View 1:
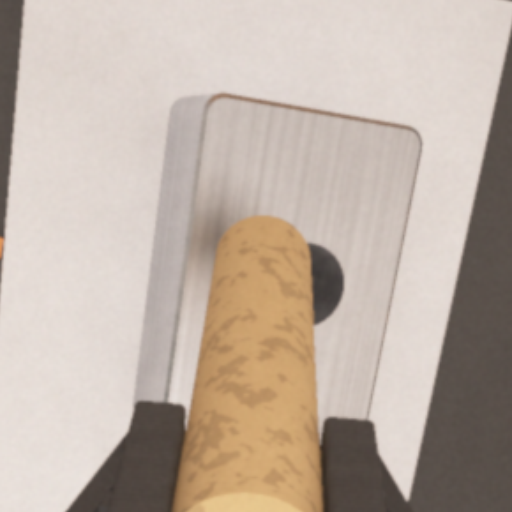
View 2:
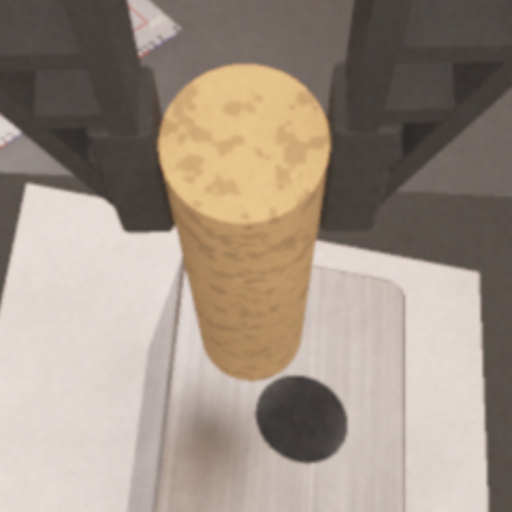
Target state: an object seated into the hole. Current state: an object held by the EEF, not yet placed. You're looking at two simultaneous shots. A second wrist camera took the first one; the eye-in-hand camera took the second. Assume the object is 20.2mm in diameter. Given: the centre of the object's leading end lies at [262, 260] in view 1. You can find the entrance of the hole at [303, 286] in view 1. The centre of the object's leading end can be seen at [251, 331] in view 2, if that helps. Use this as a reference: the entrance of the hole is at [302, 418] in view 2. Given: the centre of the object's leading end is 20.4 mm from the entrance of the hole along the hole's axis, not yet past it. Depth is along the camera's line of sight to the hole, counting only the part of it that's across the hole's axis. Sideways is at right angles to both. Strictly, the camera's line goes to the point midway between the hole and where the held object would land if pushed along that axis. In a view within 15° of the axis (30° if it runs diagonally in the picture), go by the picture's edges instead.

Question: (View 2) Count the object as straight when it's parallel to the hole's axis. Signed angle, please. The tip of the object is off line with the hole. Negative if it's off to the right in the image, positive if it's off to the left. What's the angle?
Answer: -5.1°
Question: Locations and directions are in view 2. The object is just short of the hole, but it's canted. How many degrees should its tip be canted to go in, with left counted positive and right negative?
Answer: +5.1°
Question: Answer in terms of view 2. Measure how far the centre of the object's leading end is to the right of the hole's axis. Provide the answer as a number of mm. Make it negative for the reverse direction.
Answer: -18.1
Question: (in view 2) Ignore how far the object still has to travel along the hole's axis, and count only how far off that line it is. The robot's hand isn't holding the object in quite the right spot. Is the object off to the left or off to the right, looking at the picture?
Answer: It's off to the left.
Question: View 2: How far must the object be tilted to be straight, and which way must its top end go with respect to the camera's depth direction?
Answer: 20.4 degrees, top end away from the camera
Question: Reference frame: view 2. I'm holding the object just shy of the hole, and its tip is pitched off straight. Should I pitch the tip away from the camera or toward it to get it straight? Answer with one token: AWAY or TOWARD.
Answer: TOWARD
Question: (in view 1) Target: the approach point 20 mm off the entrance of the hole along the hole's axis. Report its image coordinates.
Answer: [330, 301]
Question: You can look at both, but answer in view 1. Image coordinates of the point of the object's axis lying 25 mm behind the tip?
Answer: [259, 311]
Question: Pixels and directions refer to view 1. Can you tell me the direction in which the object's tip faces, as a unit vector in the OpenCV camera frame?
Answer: [0.04, -0.54, 0.84]
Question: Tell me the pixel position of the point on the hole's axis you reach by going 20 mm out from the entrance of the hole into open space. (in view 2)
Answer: [330, 377]
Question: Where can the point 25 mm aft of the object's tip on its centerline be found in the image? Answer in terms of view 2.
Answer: [250, 299]
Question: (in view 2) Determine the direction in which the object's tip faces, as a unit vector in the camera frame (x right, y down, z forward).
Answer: [0.06, 0.26, 0.96]
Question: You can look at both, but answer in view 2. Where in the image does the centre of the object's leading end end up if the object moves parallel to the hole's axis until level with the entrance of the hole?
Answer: [228, 376]
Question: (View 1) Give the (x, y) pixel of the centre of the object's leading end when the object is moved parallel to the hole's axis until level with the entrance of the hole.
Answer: [240, 248]
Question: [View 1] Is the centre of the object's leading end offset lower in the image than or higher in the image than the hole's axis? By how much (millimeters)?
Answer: 0.3 mm higher
